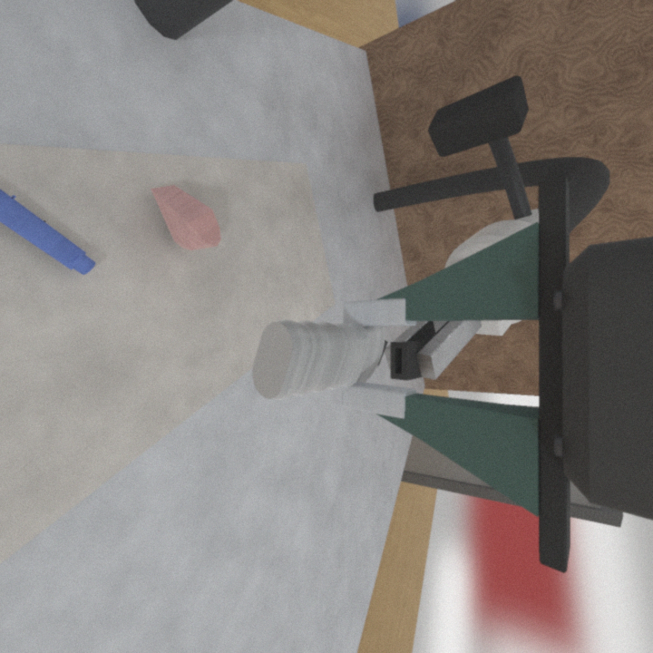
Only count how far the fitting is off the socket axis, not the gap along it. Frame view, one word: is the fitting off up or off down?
up

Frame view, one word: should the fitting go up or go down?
down

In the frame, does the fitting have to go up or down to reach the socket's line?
It has to go down in the frame.

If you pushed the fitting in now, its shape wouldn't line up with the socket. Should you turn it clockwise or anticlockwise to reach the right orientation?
Turn it anticlockwise.

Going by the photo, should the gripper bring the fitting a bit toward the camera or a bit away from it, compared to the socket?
A bit away from the camera, 4 mm.

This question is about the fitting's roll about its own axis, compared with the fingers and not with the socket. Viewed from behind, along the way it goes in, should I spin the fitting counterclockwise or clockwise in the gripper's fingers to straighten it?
counterclockwise

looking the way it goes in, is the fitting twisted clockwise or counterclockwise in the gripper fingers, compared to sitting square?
clockwise
